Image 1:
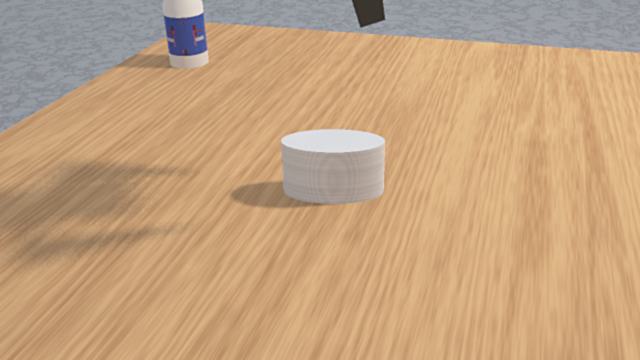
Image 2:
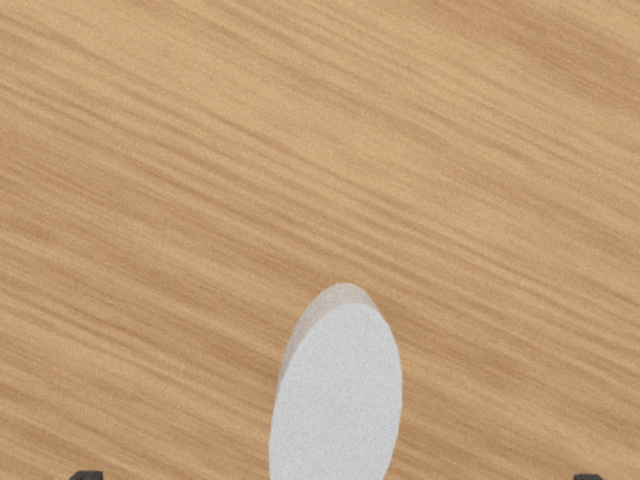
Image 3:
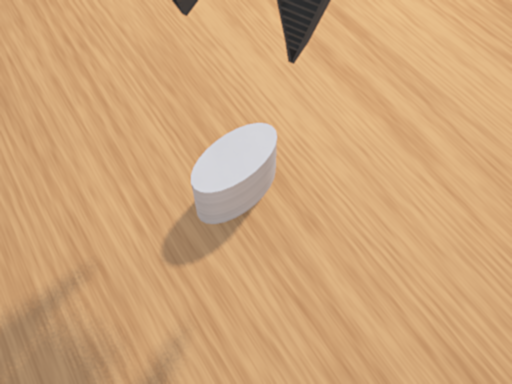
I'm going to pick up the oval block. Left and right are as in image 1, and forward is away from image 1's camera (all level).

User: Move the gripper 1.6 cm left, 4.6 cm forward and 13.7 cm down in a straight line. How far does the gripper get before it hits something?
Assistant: About 10.1 cm
